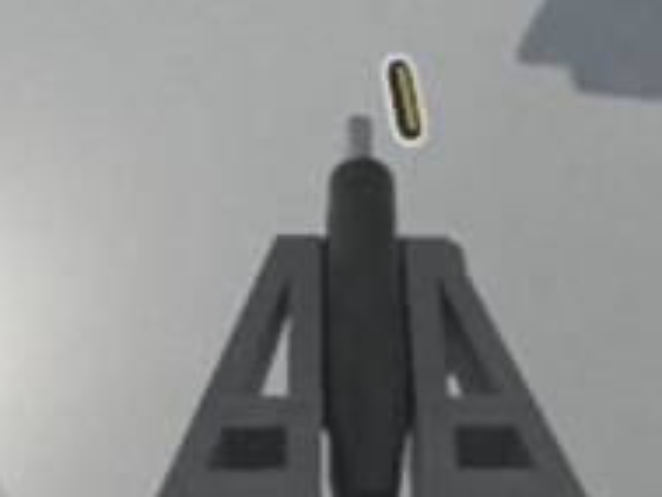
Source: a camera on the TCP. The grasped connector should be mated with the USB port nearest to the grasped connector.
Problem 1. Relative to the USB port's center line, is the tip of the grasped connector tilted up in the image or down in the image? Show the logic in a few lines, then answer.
Tip at [357, 144]
30 mm back along its center line: [366, 432]
If it were straight, that would be at [227, 254]
The difference has a component of 191.7 px down in the image
At about 12.82 px/mm, that's 191.7 / 12.82 = 15.0 mm
Its rear end leans asin(15.0 / 30) = 30° that way, so its tip points up in the image
=> up
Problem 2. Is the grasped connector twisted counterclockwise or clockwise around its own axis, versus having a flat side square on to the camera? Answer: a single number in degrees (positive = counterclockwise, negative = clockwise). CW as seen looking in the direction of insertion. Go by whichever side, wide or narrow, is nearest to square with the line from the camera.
-4
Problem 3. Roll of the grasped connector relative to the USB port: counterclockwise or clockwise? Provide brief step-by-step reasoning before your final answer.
Across its tip, its midline runs from [344, 144] to [371, 144]
Matched to the USB port, that would run from [345, 147] to [370, 141]
So it's rolled about 19° clockwise
=> clockwise
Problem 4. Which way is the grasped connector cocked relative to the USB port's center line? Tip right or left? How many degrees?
18 degrees left
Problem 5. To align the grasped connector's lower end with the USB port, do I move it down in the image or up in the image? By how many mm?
0.1 mm up
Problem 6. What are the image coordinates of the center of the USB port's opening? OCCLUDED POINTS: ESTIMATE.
[404, 99]
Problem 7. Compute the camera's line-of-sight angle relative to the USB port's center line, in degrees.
23
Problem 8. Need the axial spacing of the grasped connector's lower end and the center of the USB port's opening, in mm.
16.0
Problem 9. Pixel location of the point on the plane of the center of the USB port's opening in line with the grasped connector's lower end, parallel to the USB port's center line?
[408, 101]
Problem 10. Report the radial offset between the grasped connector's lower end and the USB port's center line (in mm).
0.5
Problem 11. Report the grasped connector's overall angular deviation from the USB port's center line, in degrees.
36
